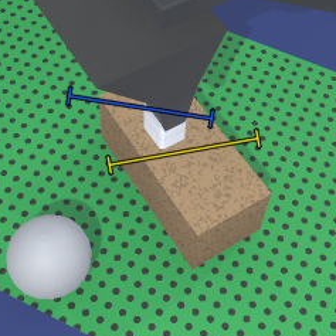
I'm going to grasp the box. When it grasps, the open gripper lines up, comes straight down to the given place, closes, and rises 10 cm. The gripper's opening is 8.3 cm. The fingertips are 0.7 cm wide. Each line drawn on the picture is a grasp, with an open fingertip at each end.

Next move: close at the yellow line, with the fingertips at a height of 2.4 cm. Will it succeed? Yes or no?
Yes
